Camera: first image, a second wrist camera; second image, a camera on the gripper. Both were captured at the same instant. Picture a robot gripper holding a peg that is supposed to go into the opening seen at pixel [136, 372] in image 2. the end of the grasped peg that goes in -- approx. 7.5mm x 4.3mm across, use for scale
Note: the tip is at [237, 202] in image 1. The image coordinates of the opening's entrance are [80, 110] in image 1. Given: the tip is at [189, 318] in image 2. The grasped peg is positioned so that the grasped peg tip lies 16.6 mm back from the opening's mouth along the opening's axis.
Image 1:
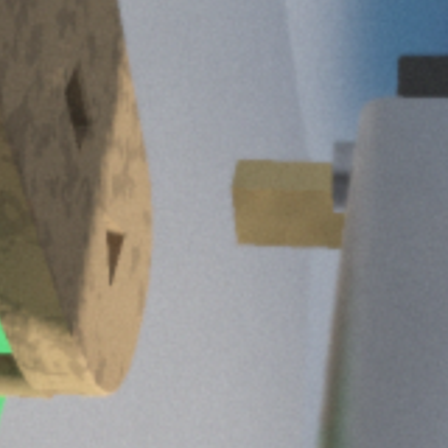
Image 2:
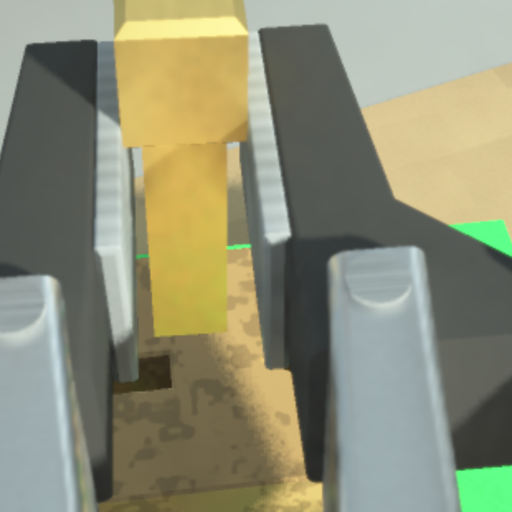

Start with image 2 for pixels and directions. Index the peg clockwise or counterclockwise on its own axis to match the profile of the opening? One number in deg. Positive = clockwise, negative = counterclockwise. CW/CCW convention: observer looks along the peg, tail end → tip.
-2

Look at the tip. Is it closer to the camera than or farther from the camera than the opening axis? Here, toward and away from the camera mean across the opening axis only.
closer

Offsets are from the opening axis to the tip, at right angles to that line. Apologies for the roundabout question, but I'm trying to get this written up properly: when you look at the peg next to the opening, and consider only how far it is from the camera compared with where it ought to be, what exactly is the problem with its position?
It's too close to the camera

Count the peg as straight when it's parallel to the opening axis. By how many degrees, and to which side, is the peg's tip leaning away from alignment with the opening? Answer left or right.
2 degrees, left

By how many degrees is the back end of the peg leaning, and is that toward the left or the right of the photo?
2°, toward the right.
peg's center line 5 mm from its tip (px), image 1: [287, 204]
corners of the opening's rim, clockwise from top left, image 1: [78, 63], [92, 126], [81, 156], [66, 93]
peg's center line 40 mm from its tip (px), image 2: [179, 11]
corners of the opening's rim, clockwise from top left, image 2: [101, 359], [169, 352], [171, 385], [102, 393]
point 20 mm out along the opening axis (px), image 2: [121, 260]
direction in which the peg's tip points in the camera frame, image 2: [-0.01, 0.75, 0.66]
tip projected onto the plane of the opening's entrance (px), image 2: [196, 408]
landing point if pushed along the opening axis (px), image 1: [78, 199]

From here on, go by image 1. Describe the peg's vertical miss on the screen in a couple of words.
Too far down
